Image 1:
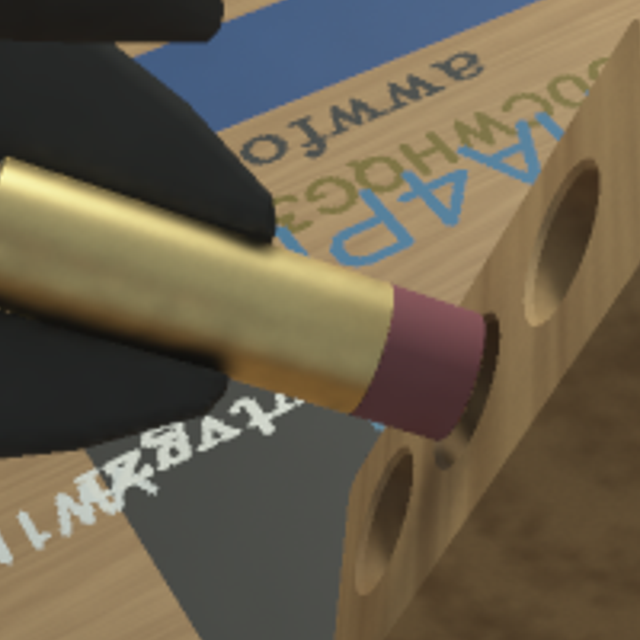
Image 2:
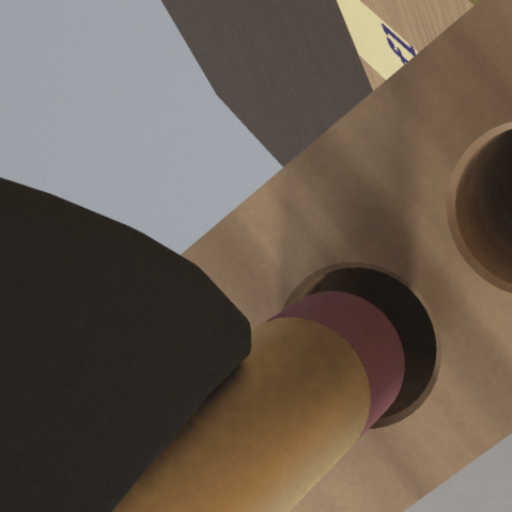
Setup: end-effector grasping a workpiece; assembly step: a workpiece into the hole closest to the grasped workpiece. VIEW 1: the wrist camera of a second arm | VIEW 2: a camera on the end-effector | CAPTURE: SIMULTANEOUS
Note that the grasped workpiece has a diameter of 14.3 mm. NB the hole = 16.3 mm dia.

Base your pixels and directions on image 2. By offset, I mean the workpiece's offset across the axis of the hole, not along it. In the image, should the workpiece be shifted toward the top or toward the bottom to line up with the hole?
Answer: Toward the top

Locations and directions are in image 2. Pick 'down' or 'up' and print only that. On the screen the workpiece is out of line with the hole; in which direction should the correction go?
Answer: up

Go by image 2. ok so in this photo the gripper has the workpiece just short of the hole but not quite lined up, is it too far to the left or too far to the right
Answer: too far to the left

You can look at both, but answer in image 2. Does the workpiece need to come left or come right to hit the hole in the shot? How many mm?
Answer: Right, 2 mm

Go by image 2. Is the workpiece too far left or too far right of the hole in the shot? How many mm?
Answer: Left, 2 mm
